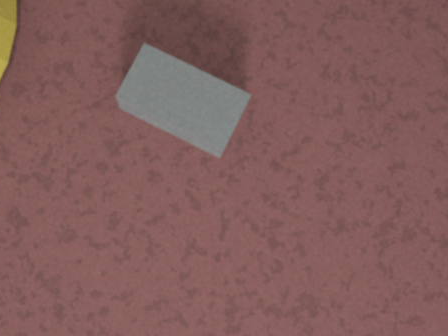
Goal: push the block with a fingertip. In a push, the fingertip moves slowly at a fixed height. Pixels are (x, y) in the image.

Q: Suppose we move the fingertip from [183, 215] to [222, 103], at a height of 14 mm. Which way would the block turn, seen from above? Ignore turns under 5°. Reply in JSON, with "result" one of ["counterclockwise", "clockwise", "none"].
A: {"result": "counterclockwise"}
